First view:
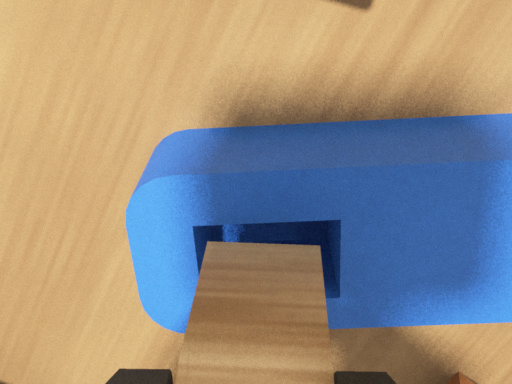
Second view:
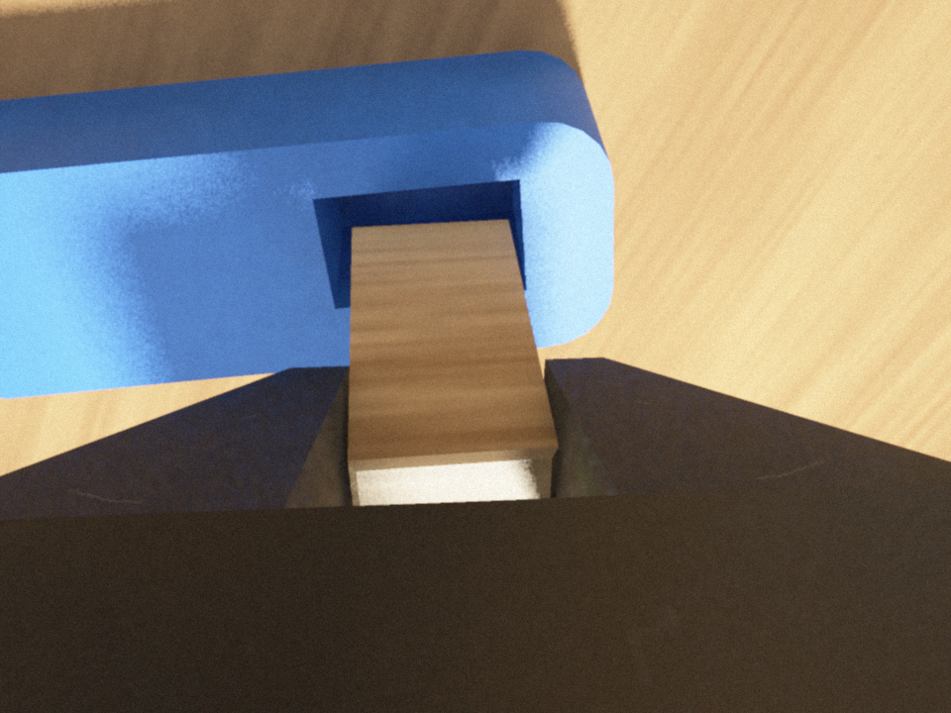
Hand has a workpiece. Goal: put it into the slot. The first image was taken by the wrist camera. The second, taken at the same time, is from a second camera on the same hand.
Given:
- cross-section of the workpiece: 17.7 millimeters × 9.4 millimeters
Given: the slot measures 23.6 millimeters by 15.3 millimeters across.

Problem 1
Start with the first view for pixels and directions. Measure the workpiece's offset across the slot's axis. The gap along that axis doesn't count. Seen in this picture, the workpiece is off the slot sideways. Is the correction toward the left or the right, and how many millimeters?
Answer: Toward the right, 0.9 mm
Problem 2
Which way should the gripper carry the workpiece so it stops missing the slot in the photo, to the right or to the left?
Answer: It should carry it to the right.
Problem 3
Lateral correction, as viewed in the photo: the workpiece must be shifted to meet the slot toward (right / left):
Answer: Right
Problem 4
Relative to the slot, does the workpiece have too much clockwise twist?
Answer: Yes.
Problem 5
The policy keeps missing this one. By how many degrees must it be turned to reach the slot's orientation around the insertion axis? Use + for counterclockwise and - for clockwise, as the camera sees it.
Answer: 4°
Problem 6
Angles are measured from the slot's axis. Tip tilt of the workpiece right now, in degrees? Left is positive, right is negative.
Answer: -2°
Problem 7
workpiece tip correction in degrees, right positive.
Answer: -2
